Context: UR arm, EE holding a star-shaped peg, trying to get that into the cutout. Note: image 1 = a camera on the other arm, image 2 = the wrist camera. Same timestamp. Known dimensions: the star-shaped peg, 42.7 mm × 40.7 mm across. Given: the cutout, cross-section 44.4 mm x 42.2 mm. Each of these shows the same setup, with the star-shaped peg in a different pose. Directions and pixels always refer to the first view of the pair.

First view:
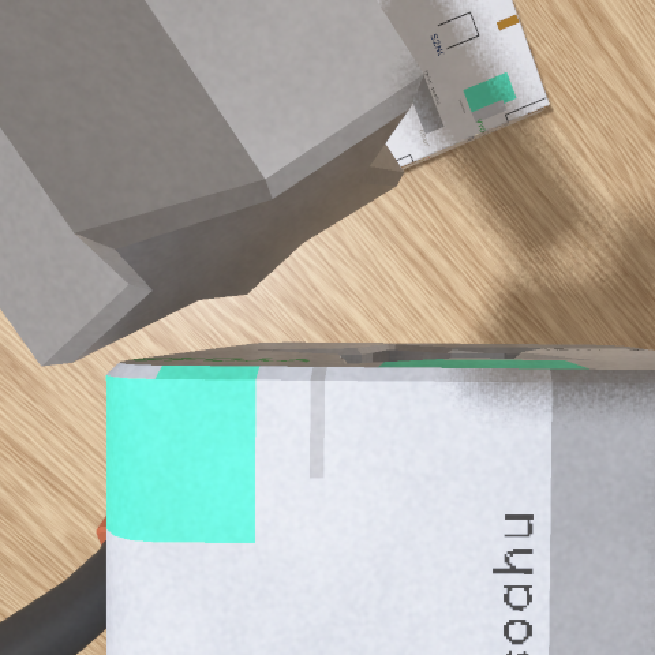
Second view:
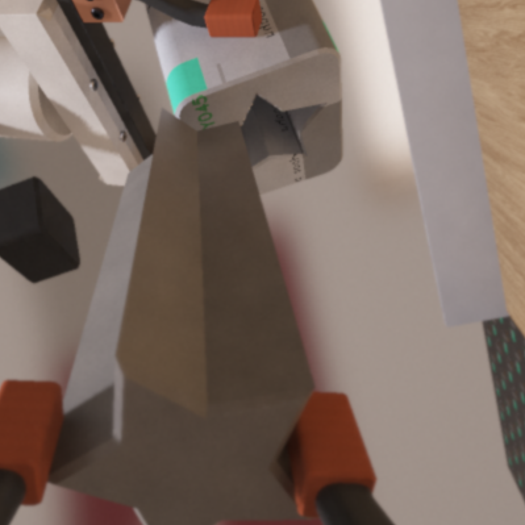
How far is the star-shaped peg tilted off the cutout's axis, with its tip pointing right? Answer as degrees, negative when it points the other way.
34

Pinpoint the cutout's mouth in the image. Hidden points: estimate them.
[425, 351]

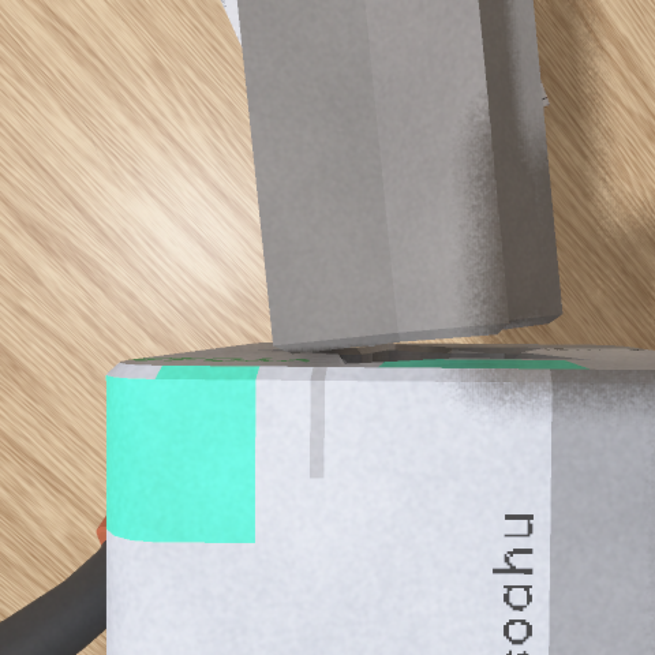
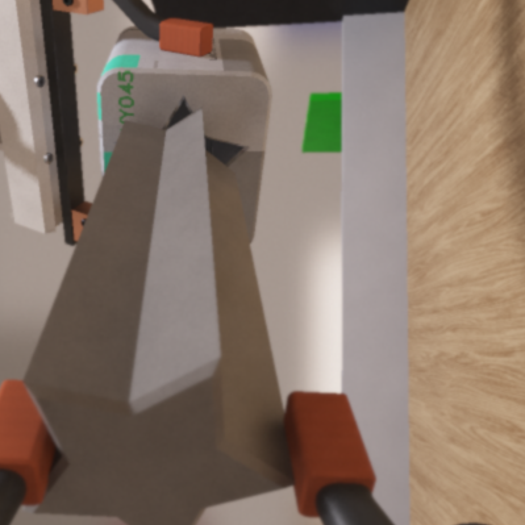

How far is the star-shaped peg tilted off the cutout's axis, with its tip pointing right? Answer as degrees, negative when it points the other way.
6

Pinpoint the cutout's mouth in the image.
[425, 351]

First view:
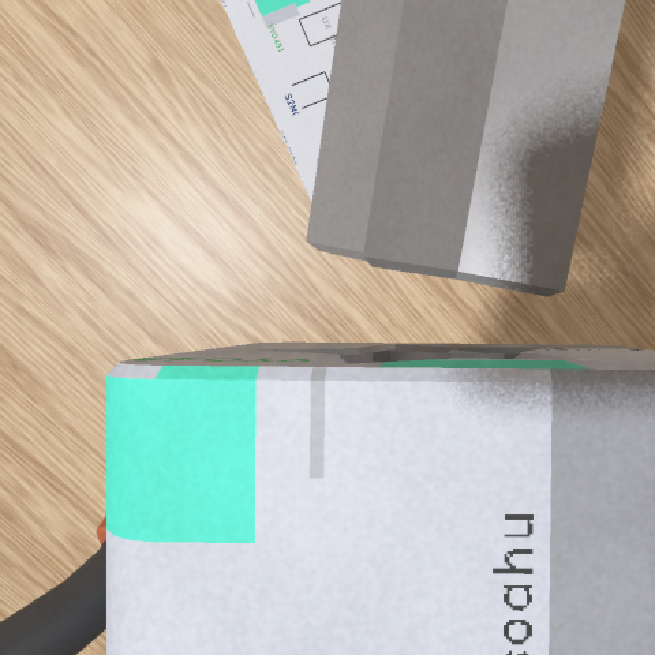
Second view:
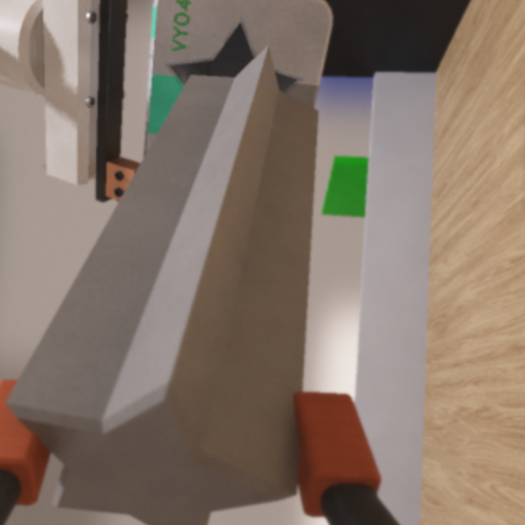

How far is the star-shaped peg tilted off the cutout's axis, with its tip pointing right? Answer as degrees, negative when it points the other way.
-10

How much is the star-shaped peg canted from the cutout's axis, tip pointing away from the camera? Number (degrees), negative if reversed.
7

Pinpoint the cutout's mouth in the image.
[425, 351]

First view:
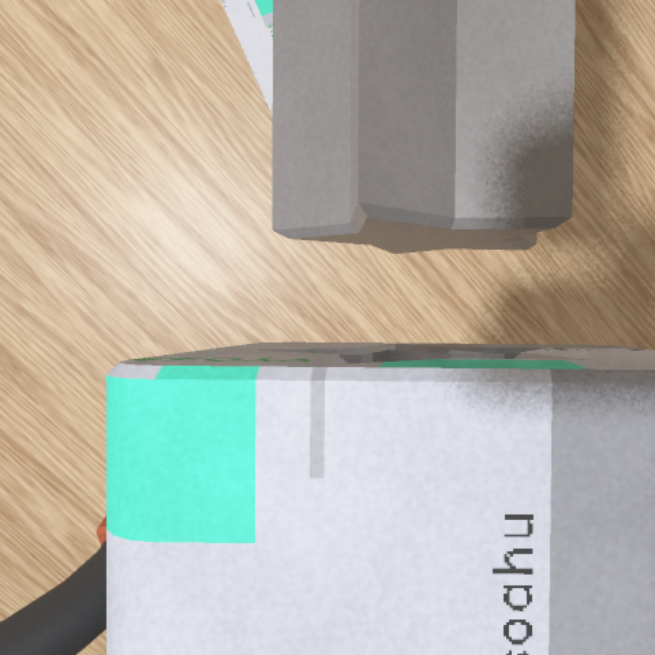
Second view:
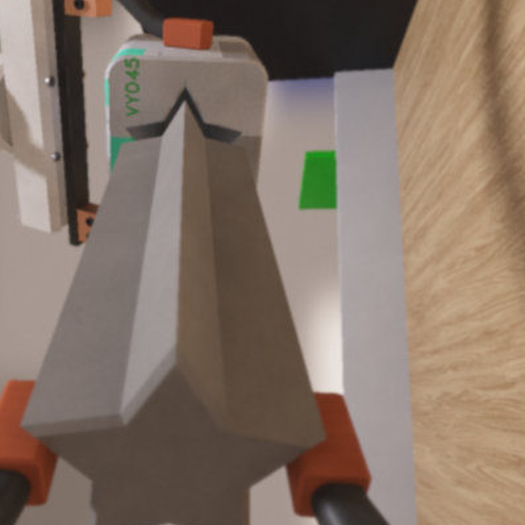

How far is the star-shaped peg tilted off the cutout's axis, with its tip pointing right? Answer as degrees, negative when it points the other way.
0

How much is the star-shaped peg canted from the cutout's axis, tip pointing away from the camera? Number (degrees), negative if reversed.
0

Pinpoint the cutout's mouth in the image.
[425, 351]

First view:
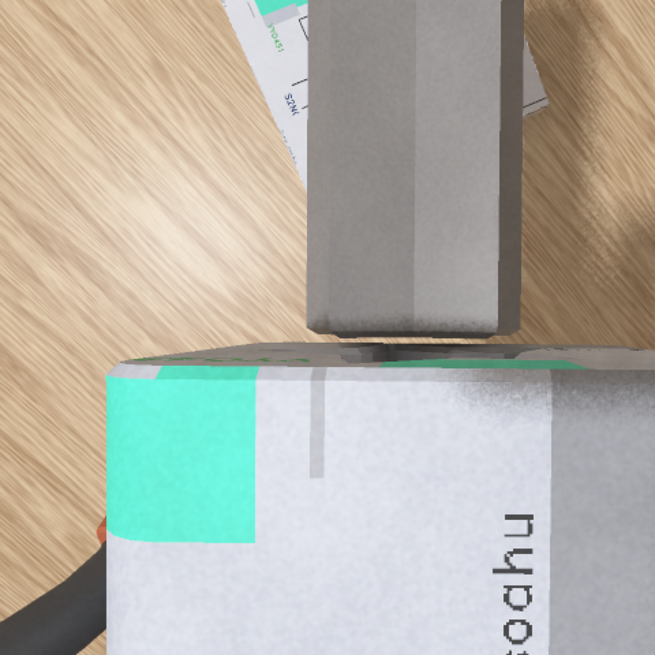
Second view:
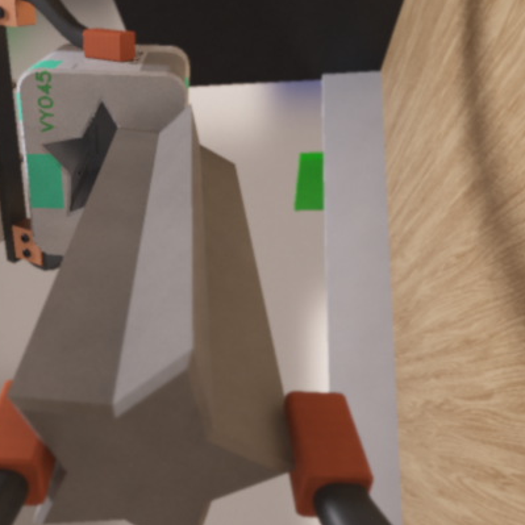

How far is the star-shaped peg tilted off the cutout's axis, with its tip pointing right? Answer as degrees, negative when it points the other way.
0

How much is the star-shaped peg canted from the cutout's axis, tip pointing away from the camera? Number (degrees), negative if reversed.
0

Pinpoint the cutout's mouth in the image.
[425, 351]

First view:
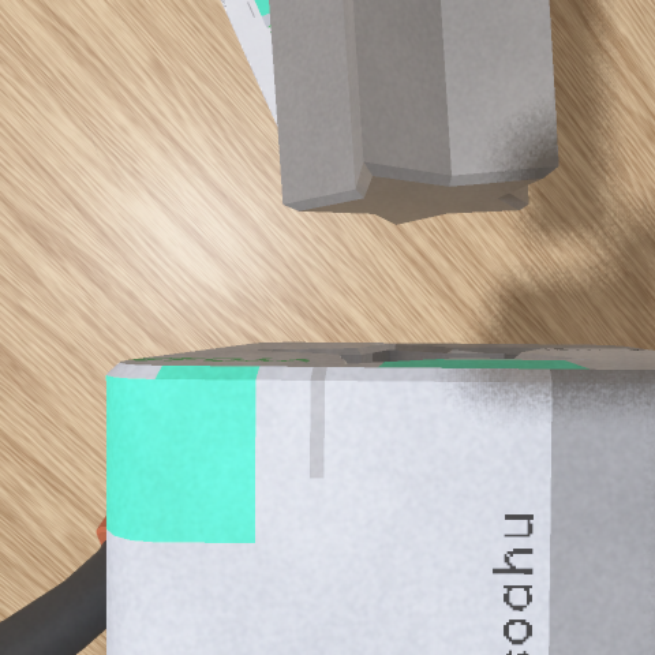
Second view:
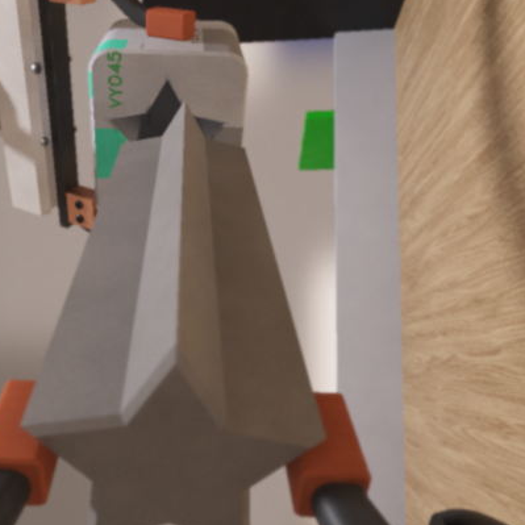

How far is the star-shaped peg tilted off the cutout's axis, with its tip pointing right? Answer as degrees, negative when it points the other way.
4

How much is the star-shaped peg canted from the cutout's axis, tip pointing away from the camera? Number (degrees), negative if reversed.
0

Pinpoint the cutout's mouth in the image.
[425, 351]
